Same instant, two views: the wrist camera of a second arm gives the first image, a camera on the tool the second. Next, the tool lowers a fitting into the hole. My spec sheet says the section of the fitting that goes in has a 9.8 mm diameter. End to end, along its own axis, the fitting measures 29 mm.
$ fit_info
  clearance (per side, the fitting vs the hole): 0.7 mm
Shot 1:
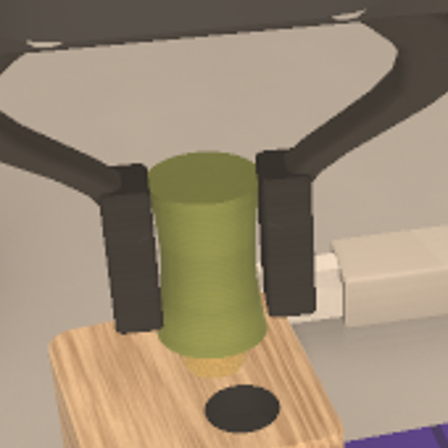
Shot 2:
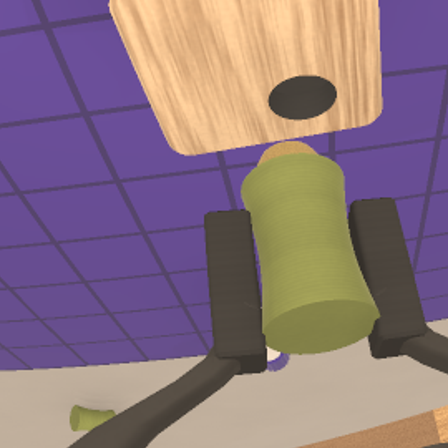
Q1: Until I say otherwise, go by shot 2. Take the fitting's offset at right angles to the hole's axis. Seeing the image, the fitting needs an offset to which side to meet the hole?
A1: The right
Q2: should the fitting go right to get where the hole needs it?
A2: yes
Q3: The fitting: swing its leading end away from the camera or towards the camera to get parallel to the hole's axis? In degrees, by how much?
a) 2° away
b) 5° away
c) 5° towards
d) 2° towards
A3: c
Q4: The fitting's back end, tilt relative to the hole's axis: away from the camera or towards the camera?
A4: Towards
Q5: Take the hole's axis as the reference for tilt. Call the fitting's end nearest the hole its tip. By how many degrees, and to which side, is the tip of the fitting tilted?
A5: 2° to the left
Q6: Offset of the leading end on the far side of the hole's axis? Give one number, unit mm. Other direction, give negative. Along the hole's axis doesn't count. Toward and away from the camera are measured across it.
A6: 1.2
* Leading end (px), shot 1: (214, 362)
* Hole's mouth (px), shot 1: (242, 408)
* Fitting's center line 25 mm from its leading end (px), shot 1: (204, 204)
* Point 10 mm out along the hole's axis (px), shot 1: (238, 354)
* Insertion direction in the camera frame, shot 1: [0.04, 0.74, 0.67]
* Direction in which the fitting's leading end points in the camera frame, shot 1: [0.02, 0.81, 0.59]
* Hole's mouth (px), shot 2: (302, 98)
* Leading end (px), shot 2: (287, 159)
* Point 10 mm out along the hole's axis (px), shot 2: (311, 148)
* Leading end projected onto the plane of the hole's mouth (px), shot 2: (280, 106)
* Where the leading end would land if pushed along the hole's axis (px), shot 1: (218, 418)
